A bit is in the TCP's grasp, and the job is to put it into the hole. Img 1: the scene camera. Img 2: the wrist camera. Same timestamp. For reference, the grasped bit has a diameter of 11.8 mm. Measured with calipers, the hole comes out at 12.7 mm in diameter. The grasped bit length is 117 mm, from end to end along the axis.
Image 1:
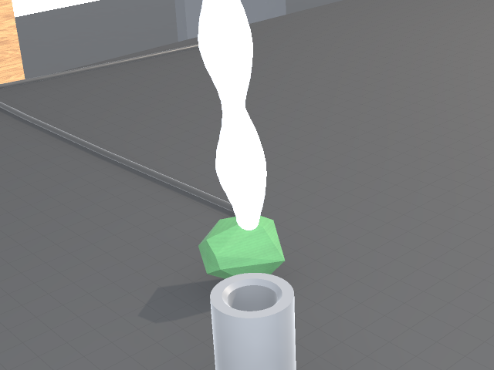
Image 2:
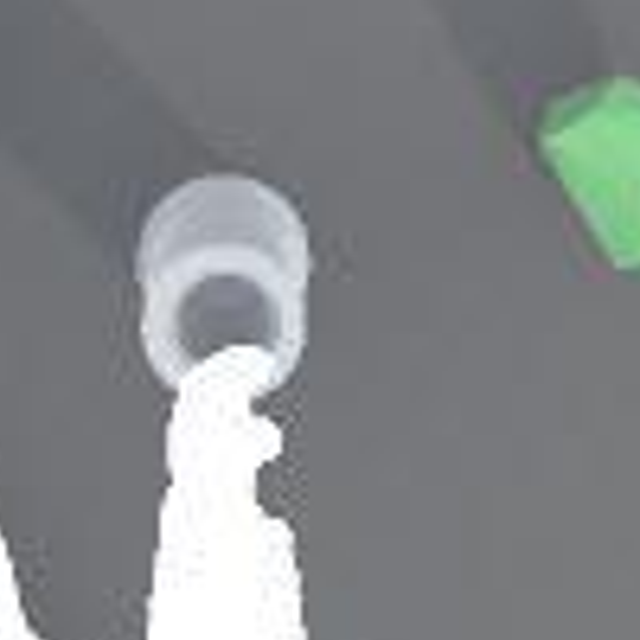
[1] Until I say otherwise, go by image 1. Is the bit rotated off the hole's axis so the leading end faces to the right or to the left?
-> Right

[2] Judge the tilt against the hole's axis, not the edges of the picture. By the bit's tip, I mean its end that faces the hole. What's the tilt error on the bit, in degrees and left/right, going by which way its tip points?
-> 4° right

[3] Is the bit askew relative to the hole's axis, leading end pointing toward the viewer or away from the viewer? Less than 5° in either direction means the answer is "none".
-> none

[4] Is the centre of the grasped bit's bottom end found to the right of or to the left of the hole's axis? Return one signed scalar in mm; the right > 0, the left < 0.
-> -0.2
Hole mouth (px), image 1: (252, 294)
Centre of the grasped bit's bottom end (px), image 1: (247, 219)
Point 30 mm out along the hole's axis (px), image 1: (246, 186)
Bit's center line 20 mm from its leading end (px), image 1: (237, 142)
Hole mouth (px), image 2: (223, 325)
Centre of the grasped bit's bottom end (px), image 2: (225, 376)
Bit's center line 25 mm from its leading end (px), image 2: (225, 438)
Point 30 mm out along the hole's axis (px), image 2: (224, 404)
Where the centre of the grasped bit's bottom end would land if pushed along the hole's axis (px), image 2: (225, 323)
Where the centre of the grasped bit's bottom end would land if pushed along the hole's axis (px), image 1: (251, 293)

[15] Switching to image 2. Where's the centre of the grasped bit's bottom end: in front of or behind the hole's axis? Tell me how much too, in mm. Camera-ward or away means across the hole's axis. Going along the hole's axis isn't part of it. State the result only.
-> 0.2 mm in front
